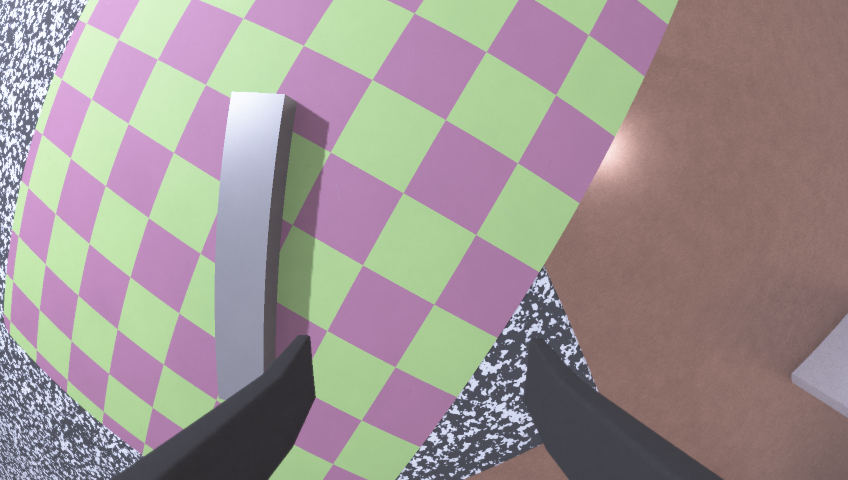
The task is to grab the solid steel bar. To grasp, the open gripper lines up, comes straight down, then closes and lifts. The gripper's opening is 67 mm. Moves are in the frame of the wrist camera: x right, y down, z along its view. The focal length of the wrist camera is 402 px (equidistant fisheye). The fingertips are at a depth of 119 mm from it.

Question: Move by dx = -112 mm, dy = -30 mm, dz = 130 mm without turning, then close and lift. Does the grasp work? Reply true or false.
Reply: true

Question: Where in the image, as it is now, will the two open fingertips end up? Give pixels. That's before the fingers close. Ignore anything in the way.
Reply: (209, 254) and (299, 256)

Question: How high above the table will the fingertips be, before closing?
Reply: 6 mm

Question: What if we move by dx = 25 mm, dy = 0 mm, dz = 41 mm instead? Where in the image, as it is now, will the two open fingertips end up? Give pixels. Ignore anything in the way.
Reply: (398, 339) and (558, 337)

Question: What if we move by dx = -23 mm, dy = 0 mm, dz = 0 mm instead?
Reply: (245, 363) and (452, 373)

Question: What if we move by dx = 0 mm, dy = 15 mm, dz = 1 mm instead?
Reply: (317, 409) and (522, 411)

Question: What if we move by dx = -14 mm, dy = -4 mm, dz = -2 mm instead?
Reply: (267, 356) and (483, 363)

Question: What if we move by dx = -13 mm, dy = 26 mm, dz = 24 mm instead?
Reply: (301, 410) and (474, 416)

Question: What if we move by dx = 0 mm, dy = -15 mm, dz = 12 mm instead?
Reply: (320, 315) and (519, 318)

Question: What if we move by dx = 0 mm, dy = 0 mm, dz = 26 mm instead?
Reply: (331, 347) and (509, 349)

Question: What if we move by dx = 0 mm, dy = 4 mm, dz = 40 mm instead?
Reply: (339, 347) and (502, 349)
